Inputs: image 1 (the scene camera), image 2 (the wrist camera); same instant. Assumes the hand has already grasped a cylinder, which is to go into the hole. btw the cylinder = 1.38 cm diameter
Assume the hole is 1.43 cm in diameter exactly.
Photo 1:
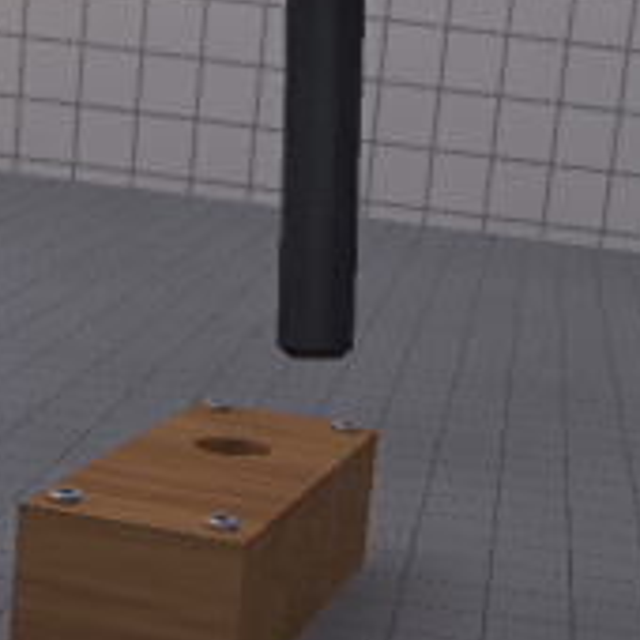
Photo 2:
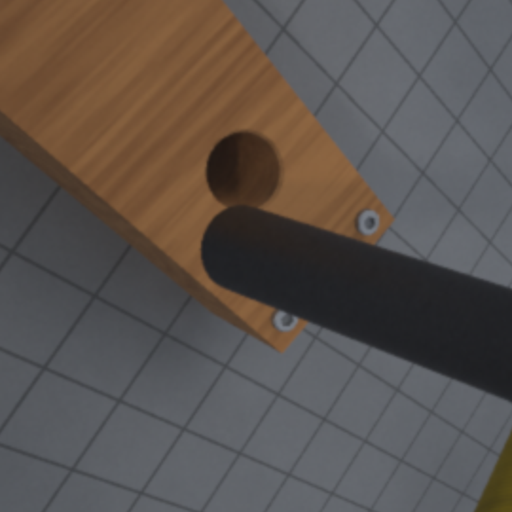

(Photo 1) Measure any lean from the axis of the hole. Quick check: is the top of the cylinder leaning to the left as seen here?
Yes.
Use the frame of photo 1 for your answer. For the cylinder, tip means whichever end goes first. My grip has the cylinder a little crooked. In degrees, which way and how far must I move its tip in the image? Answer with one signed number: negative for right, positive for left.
4°
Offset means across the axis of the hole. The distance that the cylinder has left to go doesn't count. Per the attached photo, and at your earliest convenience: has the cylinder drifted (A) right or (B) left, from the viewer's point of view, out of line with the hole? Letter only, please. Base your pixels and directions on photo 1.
A
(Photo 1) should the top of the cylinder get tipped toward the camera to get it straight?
yes
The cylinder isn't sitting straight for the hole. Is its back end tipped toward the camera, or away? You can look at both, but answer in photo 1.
Away
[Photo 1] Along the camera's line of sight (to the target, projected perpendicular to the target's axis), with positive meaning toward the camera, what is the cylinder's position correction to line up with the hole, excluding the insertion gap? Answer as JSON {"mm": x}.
{"mm": -8.1}
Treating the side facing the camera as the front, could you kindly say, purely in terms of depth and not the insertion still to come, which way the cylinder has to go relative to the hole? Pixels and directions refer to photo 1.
Toward the back
